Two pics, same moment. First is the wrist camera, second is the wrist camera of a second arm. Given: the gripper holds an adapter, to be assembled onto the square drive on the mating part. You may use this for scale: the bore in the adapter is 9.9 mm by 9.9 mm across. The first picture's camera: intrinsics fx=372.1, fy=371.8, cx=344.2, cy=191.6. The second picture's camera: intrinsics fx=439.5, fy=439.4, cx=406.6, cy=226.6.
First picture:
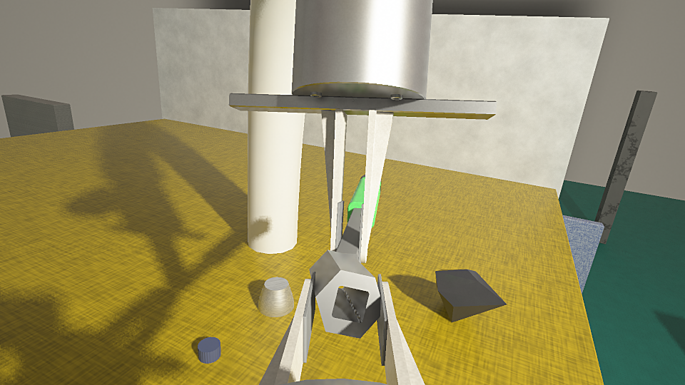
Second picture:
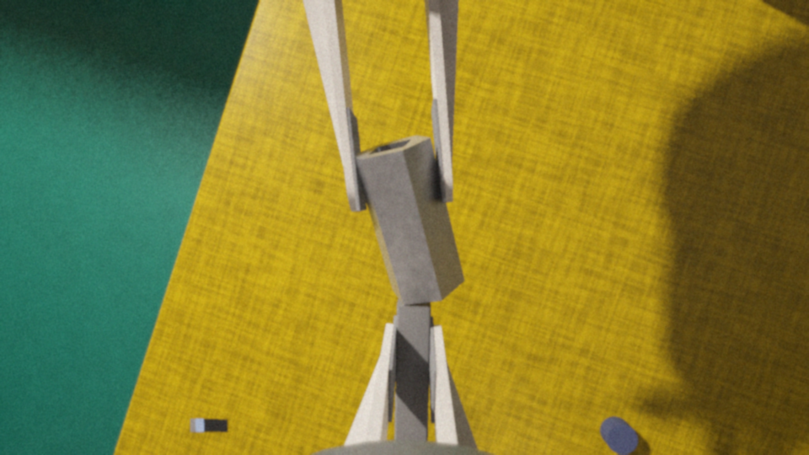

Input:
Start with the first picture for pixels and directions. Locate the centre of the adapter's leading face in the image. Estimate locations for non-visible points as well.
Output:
(334, 274)
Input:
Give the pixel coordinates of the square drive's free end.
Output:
(345, 263)
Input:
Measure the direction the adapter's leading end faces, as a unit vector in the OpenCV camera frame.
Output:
[-0.14, 0.01, 0.99]
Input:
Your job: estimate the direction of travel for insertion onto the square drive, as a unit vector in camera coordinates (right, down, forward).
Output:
[0.14, -0.24, 0.96]
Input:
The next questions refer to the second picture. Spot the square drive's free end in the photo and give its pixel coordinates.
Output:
(414, 302)
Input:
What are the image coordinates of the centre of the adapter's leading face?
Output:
(428, 286)
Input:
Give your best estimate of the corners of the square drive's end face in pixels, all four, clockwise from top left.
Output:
(398, 298), (430, 299), (431, 307), (396, 306)
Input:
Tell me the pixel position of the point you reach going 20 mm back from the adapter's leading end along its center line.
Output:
(411, 224)
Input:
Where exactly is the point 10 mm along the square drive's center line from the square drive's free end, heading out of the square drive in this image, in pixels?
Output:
(414, 268)
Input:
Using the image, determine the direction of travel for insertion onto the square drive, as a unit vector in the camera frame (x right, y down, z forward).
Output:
[-0.02, 1.00, 0.08]
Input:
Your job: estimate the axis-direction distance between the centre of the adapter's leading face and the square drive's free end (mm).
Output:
4.0
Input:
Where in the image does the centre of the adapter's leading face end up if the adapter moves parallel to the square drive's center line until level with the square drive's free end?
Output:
(427, 299)
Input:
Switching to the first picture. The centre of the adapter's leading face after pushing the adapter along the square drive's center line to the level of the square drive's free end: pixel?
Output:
(336, 270)
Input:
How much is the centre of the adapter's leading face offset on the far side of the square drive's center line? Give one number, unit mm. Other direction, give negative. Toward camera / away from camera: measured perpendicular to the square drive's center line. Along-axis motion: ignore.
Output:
4.6
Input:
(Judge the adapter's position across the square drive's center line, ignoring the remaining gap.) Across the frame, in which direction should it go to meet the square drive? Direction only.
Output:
right
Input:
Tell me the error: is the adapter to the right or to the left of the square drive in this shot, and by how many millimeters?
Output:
To the left, 2.9 millimeters
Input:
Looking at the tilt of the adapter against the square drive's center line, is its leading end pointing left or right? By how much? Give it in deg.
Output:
11° left
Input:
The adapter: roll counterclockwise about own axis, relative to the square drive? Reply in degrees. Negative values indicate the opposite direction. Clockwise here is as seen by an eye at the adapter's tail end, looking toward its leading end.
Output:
-12
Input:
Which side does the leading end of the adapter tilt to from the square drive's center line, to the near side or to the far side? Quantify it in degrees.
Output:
19° to the far side
